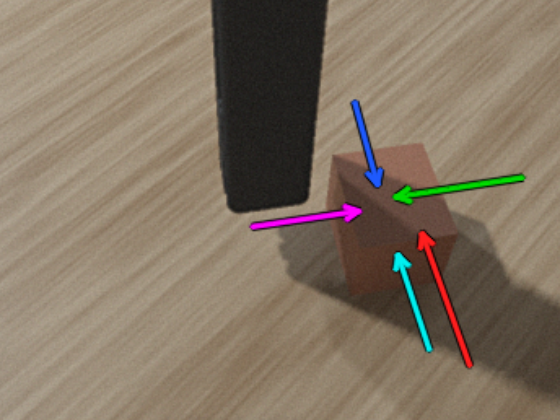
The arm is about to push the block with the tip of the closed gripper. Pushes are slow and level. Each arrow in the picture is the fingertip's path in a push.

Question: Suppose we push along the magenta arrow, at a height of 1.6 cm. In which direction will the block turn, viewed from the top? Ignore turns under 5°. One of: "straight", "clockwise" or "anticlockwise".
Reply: straight
